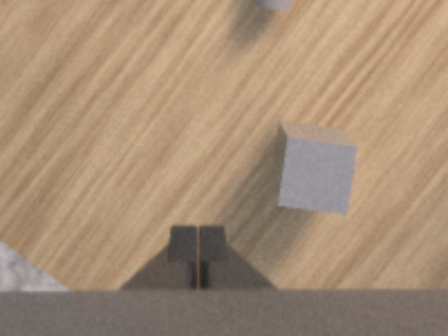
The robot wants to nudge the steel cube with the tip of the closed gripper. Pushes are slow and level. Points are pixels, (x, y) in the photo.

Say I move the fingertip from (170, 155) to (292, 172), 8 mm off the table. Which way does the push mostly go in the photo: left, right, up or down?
right

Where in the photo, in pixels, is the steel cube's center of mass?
(311, 165)

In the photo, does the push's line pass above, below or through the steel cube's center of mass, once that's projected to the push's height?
Below it

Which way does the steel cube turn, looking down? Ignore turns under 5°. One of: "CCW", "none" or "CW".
CCW
